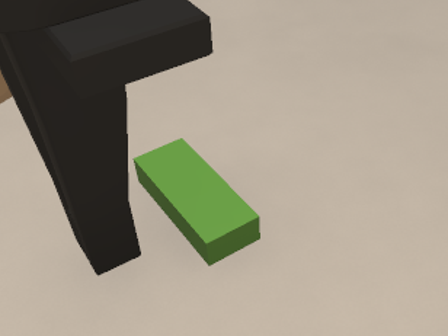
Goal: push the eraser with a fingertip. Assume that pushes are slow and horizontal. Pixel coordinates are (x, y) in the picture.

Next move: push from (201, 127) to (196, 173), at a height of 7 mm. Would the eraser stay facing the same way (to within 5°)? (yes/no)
no
